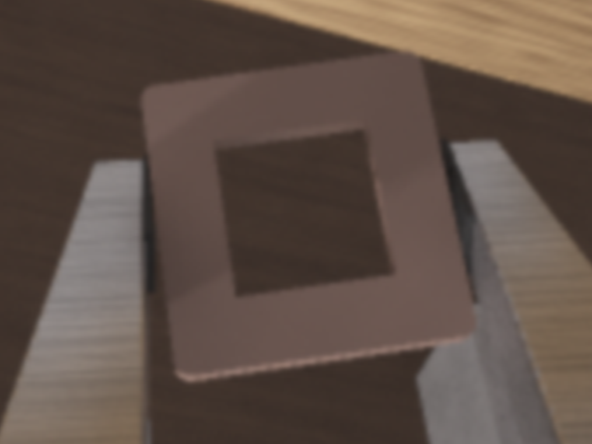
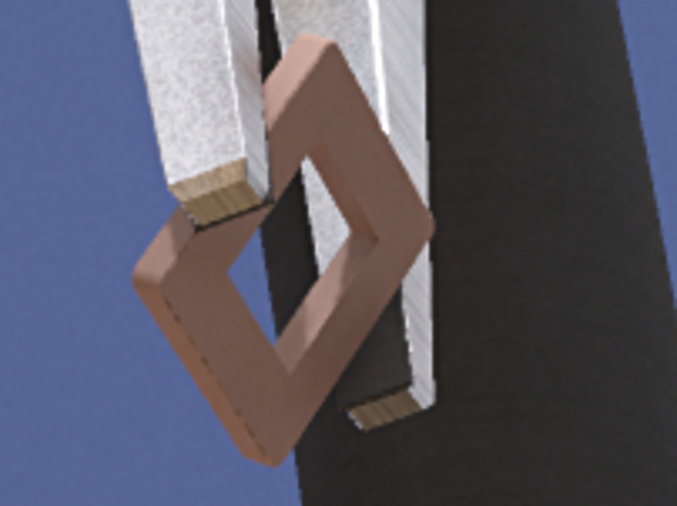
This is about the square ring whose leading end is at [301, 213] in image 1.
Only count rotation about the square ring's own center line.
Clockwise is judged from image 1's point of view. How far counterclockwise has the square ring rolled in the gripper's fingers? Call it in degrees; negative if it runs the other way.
5
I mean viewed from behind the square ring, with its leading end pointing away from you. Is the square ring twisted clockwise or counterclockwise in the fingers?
Counterclockwise
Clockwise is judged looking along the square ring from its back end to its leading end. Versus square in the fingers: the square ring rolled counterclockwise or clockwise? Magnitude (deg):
Counterclockwise, 5°
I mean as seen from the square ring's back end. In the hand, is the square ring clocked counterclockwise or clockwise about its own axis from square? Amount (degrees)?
Counterclockwise, 5°
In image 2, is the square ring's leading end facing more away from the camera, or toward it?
Toward
